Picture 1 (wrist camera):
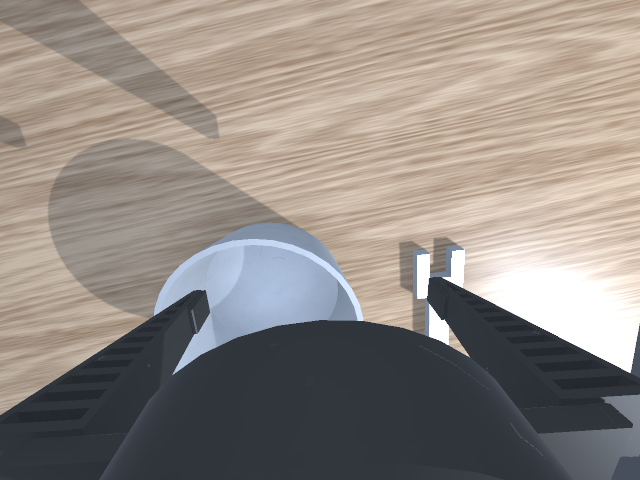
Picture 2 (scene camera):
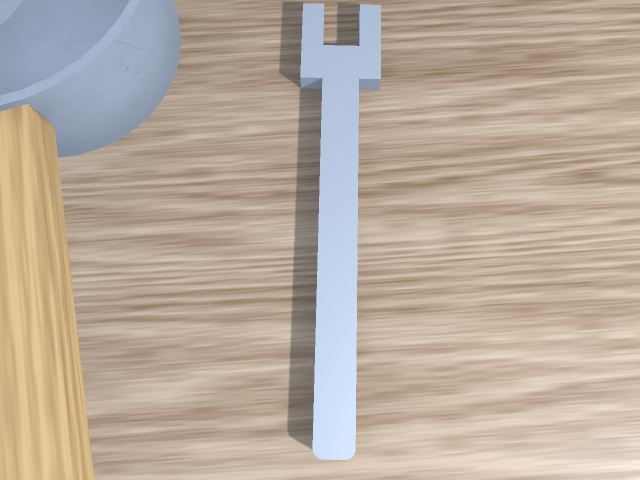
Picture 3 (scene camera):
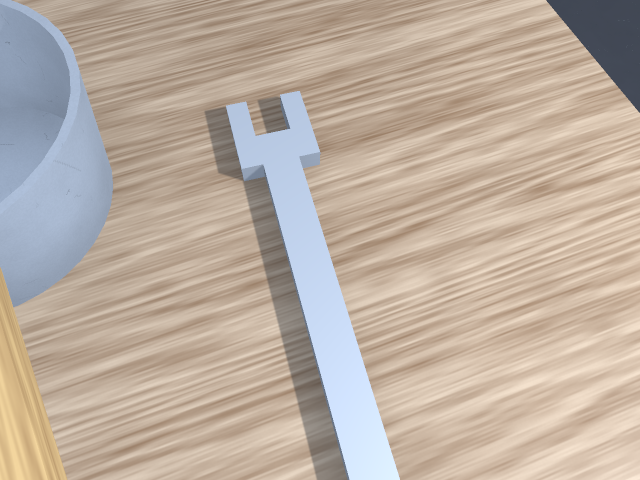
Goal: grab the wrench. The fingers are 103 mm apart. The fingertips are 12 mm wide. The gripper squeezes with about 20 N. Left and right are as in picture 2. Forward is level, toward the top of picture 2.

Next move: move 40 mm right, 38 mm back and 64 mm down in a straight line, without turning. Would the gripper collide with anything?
No.
